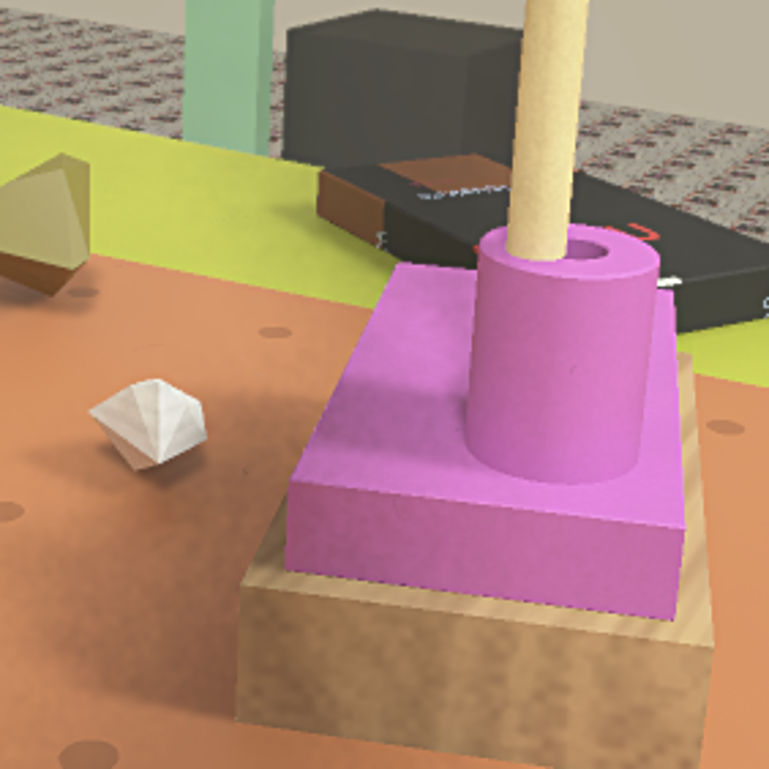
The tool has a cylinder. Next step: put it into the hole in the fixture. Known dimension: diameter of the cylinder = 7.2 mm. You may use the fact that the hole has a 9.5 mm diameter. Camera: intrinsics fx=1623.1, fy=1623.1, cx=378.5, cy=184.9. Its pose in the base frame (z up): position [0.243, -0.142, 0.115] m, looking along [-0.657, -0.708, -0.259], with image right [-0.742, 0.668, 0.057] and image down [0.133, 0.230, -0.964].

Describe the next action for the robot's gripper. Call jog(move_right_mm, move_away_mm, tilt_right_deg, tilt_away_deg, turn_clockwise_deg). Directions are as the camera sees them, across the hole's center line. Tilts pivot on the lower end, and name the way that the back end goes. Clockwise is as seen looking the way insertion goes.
jog(4.0, 3.6, 0, 0, 0)

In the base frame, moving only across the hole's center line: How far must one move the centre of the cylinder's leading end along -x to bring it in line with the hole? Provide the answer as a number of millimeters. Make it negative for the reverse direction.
5

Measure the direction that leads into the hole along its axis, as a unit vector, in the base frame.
[0.00, 0.00, -1.00]

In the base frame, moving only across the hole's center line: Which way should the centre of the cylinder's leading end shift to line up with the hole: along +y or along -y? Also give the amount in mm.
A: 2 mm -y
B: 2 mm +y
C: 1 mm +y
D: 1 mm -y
C

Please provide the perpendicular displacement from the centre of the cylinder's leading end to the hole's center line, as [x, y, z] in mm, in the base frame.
[-5.3, 0.7, 0.0]

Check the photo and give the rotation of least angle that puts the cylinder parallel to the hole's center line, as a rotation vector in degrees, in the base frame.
[0, 0, 0]
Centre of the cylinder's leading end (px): (535, 251)
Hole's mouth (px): (569, 247)
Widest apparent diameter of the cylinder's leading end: 60 px
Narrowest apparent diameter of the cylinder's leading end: 17 px
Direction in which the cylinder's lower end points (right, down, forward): [-0.06, 0.96, 0.26]
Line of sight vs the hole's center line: 73 degrees
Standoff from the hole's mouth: 0 mm
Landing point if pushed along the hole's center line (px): (535, 252)
